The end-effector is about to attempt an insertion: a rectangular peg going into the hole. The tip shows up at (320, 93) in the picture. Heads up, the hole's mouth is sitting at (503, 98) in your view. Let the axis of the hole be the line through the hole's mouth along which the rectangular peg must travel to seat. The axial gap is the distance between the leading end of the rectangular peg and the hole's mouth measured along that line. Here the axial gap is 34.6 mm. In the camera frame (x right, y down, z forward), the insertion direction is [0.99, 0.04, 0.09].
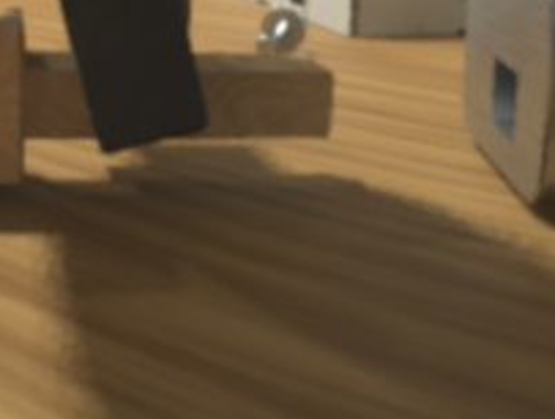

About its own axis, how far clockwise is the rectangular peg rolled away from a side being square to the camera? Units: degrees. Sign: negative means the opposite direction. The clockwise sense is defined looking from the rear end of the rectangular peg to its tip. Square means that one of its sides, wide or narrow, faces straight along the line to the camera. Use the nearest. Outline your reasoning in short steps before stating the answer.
Across its tip, its midline runs from (319, 120) to (322, 67)
Square to the camera, that would run from (320, 120) to (320, 67)
So it's rolled about 12° clockwise
Answer: 12
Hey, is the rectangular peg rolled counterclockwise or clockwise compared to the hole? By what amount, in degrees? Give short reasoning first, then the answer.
Across its tip, its midline runs from (319, 120) to (322, 67)
Matched to the hole, that would run from (319, 120) to (322, 67)
So it's rolled about 0°
Answer: 0 deg
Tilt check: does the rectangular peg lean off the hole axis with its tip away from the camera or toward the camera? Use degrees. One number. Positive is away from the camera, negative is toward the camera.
12
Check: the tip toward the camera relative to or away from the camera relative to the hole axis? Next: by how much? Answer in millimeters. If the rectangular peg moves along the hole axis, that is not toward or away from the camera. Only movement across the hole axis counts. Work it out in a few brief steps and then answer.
Tip at (320, 93), hole at (503, 98)
Gap along the axis ≈ 34.6 mm
Pushed straight in, it lands at (503, 97)
Its miss has a component of 0.3 px away from the camera
Scale that way ≈ 1.28 px/mm
Offset = 0.3 / 1.28 = 0.2 mm
Answer: away, 0.2 mm
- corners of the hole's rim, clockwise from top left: (494, 56), (518, 74), (513, 143), (490, 120)
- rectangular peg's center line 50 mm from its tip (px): (46, 93)
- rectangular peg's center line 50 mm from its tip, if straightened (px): (50, 84)
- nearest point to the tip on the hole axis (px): (320, 94)
